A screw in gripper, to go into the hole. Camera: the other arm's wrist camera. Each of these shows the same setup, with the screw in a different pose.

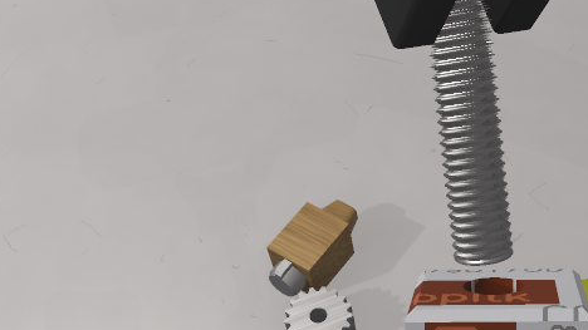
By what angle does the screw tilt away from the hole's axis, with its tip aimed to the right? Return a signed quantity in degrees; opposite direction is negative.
5
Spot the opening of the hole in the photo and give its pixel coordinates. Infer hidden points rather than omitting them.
[493, 285]

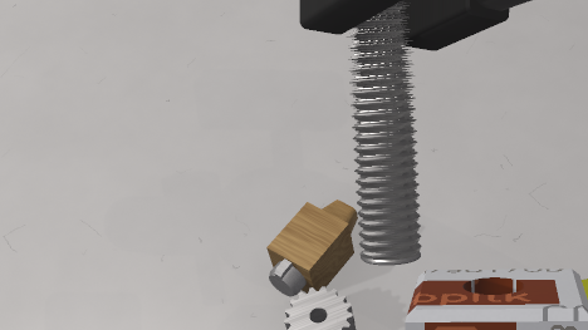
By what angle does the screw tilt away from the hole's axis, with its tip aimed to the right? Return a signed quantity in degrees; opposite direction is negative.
0
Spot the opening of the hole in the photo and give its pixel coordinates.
[493, 285]

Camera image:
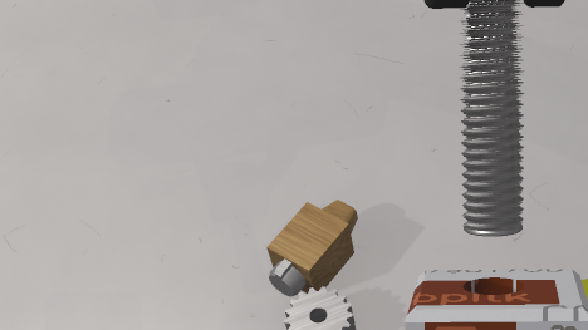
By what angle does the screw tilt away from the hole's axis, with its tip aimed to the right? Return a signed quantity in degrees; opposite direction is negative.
0
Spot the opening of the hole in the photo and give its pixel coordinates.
[493, 285]

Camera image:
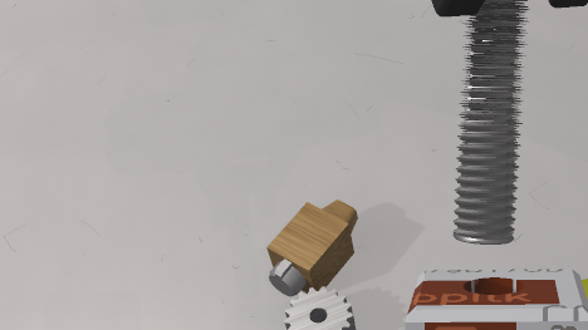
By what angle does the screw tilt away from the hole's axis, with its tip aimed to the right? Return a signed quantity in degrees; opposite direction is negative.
-4
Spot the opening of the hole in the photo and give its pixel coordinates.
[493, 285]

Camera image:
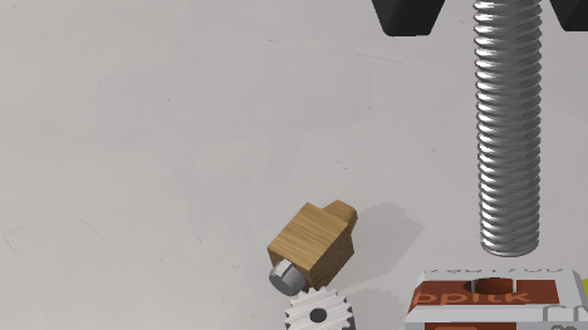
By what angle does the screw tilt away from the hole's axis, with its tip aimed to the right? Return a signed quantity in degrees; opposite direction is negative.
1
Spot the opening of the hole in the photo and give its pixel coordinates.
[493, 285]

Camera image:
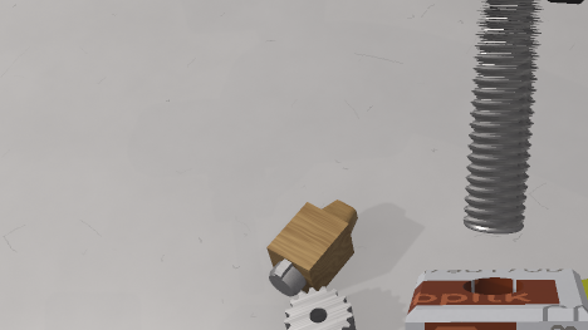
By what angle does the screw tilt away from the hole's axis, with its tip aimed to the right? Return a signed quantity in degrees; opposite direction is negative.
-5
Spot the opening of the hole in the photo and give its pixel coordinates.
[493, 285]

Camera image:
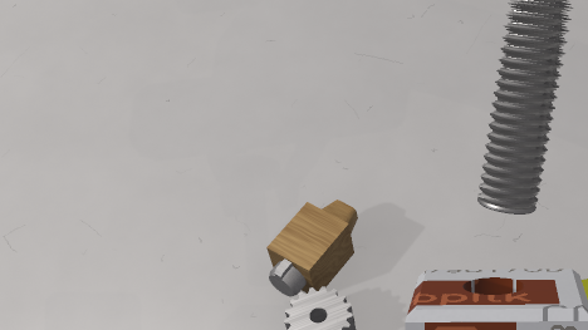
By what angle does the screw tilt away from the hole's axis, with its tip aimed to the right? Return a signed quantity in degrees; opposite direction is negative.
-10
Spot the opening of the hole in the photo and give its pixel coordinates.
[493, 285]

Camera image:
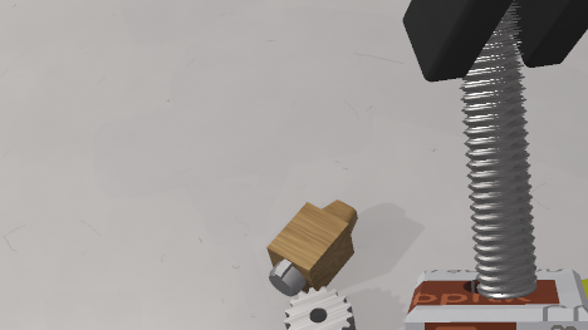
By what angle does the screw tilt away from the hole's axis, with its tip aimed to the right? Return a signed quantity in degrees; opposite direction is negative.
4
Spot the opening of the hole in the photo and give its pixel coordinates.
[493, 285]
